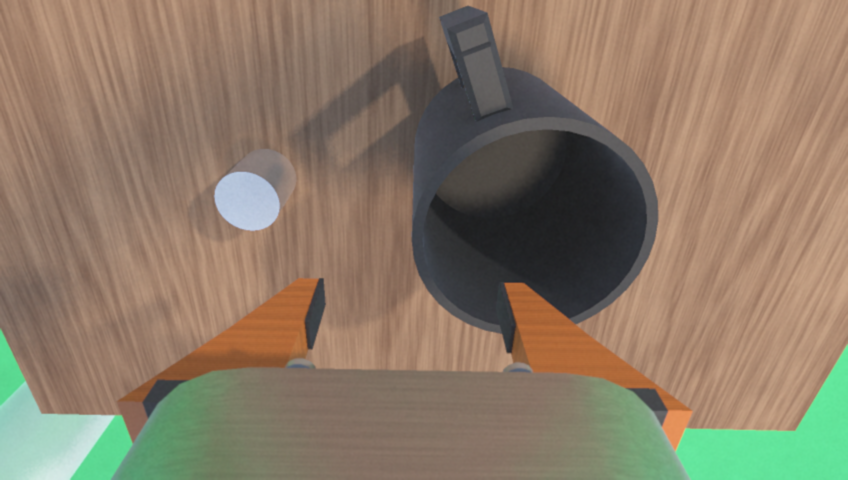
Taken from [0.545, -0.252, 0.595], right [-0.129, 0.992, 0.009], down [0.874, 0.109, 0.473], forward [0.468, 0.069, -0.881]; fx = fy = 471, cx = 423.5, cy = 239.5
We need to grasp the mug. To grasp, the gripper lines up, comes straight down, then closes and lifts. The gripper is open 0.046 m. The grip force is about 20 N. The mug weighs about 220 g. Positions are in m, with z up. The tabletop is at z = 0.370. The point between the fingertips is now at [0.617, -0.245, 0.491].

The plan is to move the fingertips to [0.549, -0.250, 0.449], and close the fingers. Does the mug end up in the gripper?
No

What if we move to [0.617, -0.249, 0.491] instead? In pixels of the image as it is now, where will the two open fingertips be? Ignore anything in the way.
[309, 289] and [482, 293]

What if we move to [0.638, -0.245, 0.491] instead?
[322, 351] and [482, 354]

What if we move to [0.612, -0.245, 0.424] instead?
[356, 181] and [474, 184]

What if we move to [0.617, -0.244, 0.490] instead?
[330, 289] and [500, 292]
